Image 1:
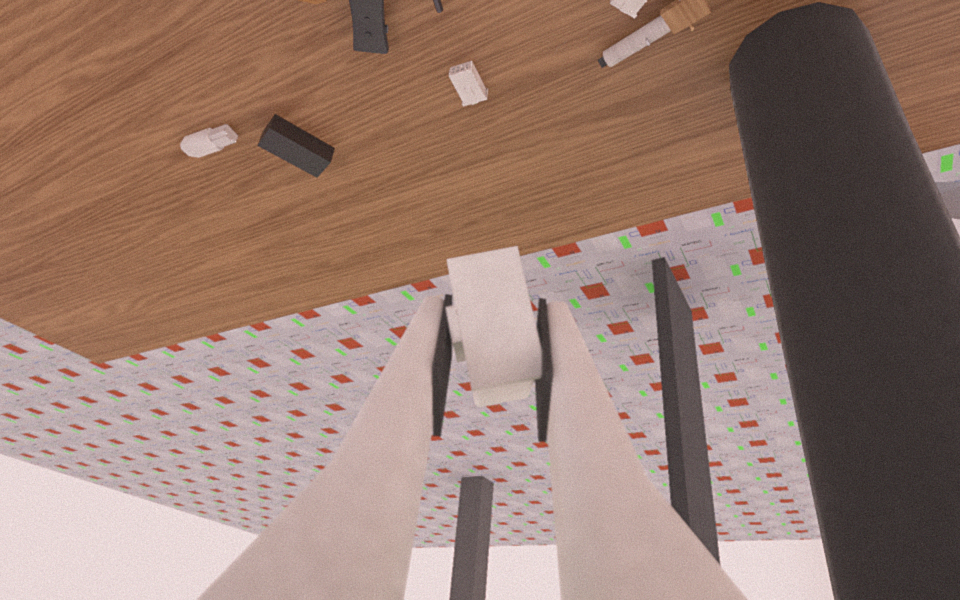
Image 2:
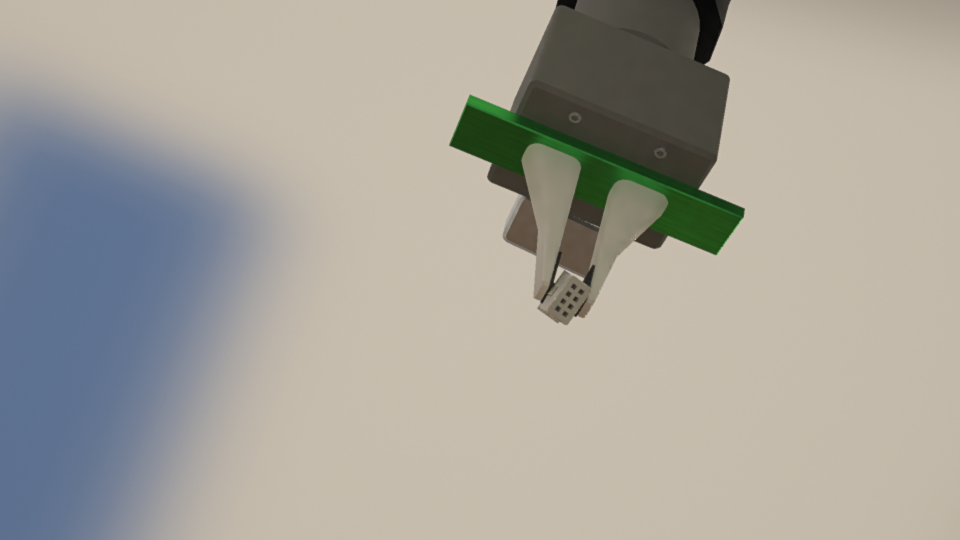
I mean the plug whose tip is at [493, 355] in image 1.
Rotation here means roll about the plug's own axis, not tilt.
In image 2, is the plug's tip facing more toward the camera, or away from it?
Toward

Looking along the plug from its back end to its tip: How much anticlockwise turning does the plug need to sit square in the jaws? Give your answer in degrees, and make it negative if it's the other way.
-14
